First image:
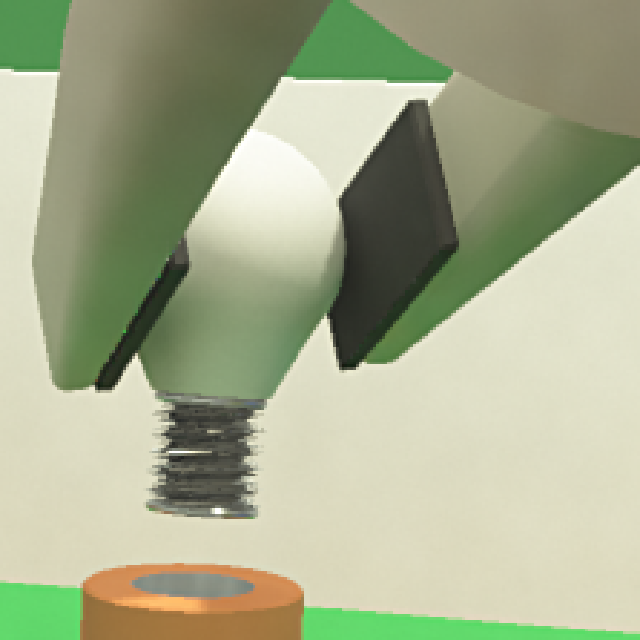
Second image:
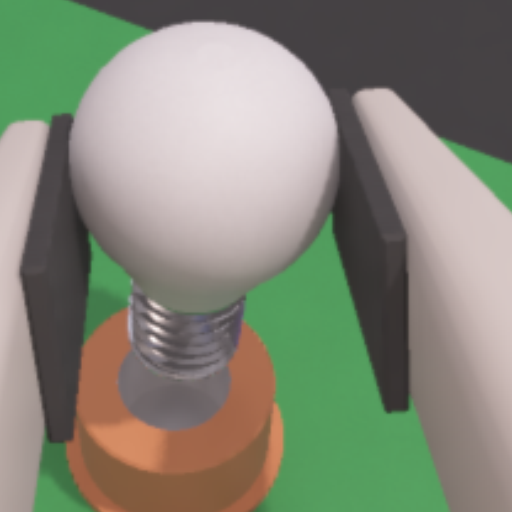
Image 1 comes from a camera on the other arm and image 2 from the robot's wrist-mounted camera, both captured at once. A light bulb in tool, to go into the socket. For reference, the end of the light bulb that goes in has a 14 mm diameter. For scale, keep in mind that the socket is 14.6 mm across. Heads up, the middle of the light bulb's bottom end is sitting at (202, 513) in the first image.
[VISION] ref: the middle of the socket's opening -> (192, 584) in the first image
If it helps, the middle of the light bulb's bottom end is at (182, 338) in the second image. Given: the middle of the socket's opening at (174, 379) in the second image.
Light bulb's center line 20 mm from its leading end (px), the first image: (215, 343)
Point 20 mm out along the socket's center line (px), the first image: (198, 416)
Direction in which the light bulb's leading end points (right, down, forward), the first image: [-0.08, 1.00, 0.02]
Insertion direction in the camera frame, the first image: [-0.03, 0.99, 0.13]
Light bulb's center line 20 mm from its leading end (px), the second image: (196, 230)
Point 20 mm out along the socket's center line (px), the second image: (173, 293)
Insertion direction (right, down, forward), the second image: [-0.01, 0.59, 0.81]
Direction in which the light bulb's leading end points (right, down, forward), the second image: [-0.09, 0.66, 0.75]
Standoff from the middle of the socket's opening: 0.83 cm
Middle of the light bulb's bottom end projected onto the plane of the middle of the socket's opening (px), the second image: (182, 372)
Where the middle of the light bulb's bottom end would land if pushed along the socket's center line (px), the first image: (199, 582)

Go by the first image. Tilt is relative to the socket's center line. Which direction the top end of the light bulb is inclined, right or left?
It is inclined to the right.

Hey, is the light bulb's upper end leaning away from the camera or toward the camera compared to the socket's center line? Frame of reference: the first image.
Away

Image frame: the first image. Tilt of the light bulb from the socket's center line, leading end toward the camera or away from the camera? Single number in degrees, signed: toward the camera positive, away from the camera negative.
6

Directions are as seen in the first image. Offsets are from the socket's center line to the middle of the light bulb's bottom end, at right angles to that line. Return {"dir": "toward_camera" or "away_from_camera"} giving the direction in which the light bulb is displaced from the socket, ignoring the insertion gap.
{"dir": "away_from_camera"}

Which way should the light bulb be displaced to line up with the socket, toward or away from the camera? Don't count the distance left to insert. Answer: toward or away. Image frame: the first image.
toward

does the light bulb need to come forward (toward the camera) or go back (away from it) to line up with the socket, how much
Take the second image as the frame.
forward, 1.1 mm

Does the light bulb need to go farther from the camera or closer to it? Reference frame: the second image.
Closer to the camera, by 1.1 mm.
